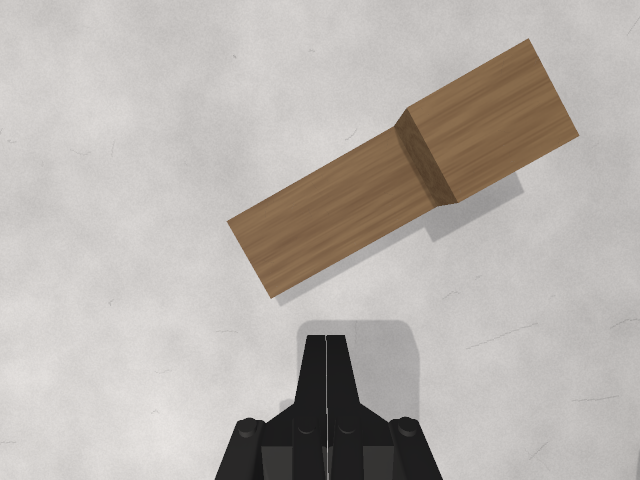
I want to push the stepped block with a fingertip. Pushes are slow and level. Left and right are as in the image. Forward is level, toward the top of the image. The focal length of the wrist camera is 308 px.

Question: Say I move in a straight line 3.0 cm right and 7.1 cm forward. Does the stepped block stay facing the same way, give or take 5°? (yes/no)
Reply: no

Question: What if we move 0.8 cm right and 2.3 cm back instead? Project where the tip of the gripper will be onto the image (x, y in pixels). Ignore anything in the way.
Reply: (345, 407)

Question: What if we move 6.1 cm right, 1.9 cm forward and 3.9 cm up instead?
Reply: (552, 346)

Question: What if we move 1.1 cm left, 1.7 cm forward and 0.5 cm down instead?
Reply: (299, 307)

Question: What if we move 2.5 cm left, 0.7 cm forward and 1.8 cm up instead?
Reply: (253, 354)
